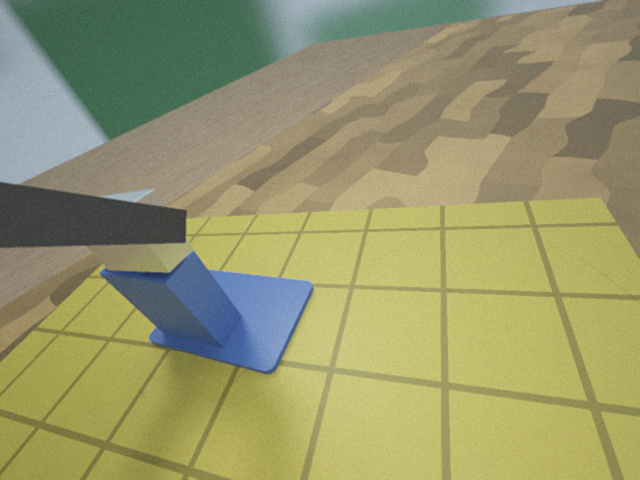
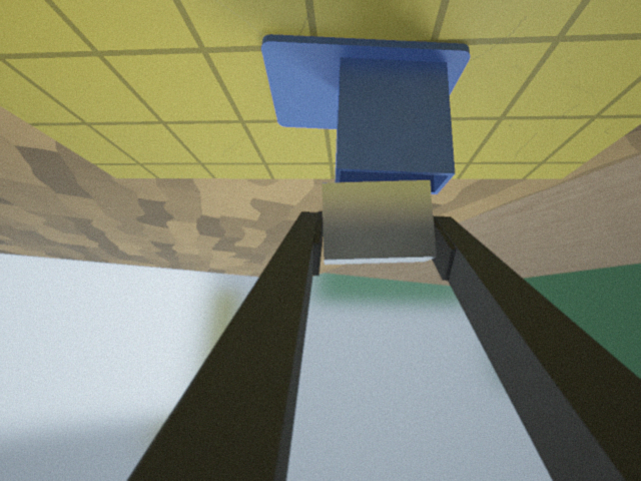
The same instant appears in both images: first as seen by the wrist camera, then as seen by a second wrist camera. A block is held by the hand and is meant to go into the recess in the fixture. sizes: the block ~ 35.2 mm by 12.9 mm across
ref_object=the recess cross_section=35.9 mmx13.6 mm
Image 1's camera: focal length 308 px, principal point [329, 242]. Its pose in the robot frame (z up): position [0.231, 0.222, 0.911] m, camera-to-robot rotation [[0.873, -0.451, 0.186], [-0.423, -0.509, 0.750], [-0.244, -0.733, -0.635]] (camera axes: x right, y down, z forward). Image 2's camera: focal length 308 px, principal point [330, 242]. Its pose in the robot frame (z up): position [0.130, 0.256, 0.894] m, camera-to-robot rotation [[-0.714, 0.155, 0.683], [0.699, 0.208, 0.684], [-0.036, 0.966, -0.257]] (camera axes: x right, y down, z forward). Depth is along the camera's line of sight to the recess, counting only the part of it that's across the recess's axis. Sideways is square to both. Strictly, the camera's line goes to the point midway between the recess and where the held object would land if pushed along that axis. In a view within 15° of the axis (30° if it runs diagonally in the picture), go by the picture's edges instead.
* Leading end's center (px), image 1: [150, 259]
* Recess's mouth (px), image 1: [145, 262]
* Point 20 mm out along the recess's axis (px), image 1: [110, 223]
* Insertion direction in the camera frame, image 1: [0.24, 0.73, 0.64]
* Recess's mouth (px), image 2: [390, 182]
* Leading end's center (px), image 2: [373, 188]
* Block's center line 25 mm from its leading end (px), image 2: [377, 260]
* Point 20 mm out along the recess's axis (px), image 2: [391, 237]
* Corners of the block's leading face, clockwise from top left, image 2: [321, 183], [429, 180], [418, 192], [322, 195]
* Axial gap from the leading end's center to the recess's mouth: 3 mm
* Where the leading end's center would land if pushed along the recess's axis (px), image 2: [373, 180]
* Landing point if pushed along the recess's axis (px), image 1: [154, 265]

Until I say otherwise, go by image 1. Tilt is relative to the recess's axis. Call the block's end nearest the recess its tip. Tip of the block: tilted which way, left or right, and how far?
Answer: 3° to the left

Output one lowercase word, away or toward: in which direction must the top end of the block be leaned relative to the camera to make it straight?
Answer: toward

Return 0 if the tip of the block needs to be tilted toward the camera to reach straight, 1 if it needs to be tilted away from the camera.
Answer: 1

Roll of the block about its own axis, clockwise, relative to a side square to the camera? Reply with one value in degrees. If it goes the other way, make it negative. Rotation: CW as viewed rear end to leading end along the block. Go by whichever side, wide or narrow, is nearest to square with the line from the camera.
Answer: -27

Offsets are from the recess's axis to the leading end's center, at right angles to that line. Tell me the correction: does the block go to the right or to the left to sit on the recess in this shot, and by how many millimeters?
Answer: To the left, 2 millimeters

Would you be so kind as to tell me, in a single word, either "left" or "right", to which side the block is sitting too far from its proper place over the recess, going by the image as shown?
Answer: right

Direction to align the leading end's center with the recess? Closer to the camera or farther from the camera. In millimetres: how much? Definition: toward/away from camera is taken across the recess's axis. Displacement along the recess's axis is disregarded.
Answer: Farther, 6 mm

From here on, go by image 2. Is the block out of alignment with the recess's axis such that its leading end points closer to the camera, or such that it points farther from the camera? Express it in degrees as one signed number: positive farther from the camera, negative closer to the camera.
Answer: -6

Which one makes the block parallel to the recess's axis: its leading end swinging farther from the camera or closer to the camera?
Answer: Farther

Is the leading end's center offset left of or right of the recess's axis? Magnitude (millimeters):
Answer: Left, 6 mm

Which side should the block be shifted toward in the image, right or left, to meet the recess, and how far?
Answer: Right, 6 mm
